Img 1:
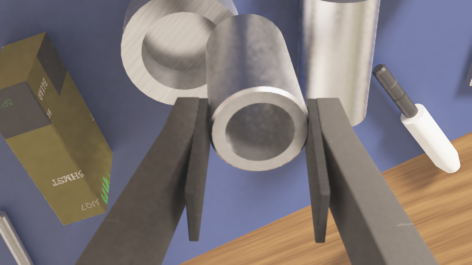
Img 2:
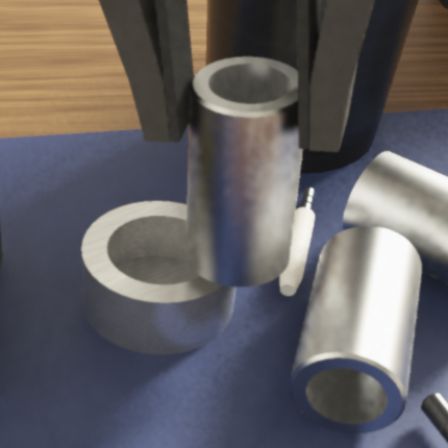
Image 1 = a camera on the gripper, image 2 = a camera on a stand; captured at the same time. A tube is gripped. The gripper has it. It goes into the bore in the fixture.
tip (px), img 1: (245, 51)
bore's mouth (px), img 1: (184, 52)
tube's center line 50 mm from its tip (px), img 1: (259, 129)
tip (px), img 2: (237, 253)
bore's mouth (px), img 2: (160, 248)
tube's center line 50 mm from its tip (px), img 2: (248, 88)
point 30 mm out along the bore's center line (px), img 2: (166, 159)
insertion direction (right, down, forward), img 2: [-0.01, 0.74, 0.68]
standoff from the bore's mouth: 3.6 mm
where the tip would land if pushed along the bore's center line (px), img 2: (236, 263)
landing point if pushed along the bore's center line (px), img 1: (244, 47)
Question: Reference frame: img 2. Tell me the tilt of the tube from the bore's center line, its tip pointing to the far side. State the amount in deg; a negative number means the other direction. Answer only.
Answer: -1
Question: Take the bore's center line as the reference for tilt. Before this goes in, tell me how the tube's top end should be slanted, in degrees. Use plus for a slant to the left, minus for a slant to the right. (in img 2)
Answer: -3°
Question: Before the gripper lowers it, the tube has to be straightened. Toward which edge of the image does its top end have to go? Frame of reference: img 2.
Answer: Right
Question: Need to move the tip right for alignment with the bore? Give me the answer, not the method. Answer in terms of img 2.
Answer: no
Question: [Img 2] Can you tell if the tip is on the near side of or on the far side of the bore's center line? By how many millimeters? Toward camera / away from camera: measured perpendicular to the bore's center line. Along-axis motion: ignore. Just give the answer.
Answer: near side, 3.3 mm
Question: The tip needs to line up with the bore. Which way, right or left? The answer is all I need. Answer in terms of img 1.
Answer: left
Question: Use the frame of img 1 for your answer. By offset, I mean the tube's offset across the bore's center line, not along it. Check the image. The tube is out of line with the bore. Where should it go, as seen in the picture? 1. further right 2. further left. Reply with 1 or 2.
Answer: 2
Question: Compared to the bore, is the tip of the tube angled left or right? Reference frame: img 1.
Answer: Right.
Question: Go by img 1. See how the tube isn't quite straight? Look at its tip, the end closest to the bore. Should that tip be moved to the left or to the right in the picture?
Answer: Left
